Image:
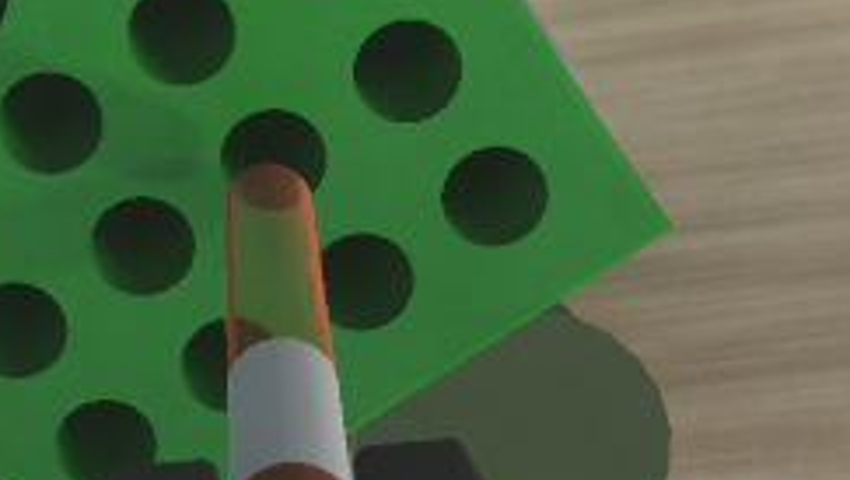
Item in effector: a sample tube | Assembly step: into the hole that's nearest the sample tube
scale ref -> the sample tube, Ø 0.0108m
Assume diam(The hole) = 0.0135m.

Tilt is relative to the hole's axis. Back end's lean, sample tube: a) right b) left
b
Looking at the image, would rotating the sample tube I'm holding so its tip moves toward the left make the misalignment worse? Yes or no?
No
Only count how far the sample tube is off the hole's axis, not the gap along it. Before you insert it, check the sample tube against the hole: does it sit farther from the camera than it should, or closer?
Farther
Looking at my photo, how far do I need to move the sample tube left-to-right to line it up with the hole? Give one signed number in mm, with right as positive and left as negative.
+1.7 mm
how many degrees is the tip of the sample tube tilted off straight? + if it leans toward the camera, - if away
+2.9°
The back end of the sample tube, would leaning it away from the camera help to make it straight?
No
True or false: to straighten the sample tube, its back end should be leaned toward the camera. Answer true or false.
true
